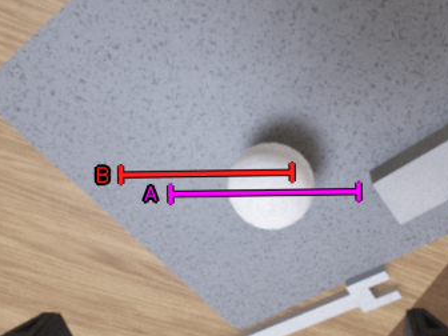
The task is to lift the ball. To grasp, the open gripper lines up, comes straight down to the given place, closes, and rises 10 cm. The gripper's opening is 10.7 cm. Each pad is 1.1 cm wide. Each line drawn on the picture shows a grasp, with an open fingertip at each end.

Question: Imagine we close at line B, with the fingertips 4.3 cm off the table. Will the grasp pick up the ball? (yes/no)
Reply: no
